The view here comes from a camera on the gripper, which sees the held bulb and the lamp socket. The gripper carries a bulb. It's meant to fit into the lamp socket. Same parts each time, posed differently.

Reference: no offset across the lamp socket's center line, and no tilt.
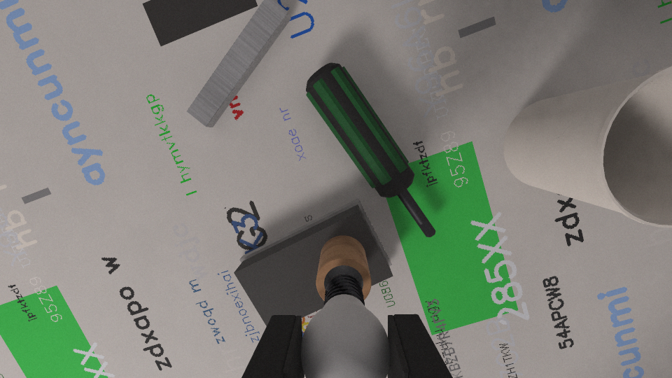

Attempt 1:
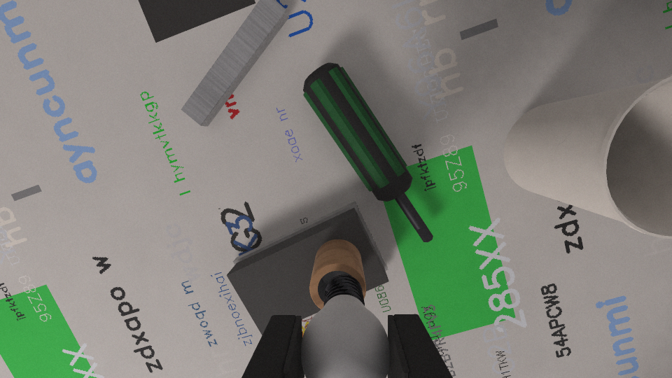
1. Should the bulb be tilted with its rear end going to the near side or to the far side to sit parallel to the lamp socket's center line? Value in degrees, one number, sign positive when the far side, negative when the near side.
0
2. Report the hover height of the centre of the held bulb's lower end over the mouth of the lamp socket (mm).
3

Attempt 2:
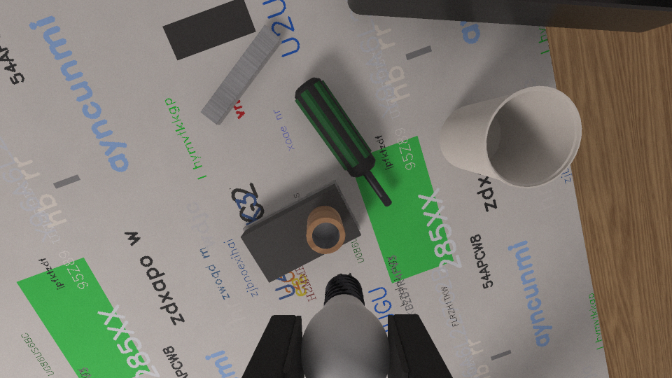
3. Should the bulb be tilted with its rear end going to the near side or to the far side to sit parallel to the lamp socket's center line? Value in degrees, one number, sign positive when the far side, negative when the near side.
+1
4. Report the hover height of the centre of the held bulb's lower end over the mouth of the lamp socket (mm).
63

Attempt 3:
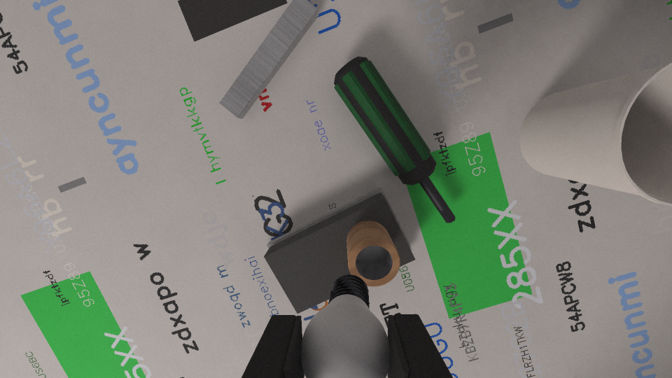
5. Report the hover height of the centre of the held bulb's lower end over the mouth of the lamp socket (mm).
16

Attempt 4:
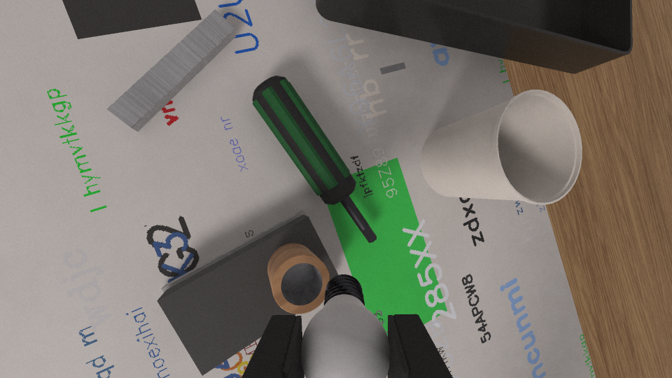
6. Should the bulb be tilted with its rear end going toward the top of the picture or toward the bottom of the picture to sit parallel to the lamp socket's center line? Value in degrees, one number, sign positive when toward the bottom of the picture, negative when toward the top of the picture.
-12
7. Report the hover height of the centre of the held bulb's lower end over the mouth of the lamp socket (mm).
3

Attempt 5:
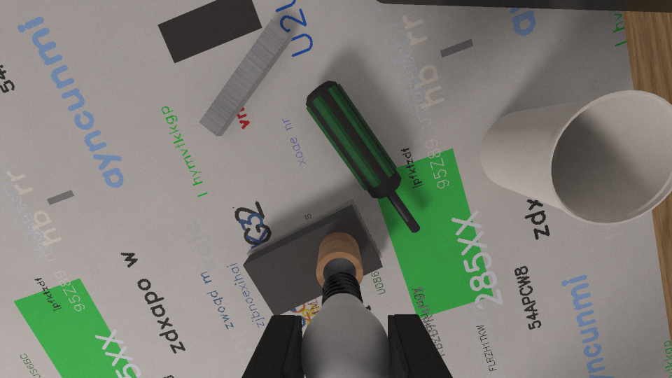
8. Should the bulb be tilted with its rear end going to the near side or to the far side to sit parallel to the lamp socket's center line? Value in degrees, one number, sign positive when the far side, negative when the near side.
-1
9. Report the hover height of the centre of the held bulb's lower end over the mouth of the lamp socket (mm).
28

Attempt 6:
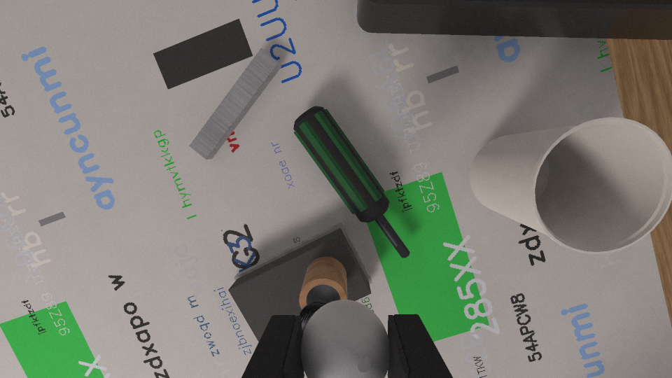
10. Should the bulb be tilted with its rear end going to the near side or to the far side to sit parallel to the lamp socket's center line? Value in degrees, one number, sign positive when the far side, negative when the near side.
+23
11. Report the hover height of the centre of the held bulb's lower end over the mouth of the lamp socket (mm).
26

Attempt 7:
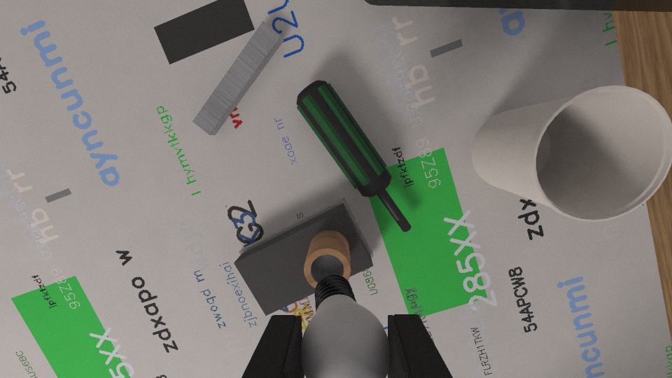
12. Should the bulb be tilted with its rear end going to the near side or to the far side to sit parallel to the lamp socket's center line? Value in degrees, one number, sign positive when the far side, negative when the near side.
+1
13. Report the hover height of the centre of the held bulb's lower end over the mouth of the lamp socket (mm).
29
